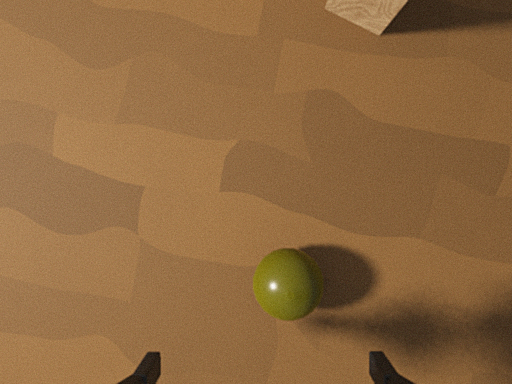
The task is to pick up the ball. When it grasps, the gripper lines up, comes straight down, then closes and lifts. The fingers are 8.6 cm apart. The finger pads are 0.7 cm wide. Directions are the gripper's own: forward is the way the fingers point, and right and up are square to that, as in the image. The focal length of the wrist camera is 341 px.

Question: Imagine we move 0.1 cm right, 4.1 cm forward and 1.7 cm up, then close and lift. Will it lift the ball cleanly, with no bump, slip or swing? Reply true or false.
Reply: true
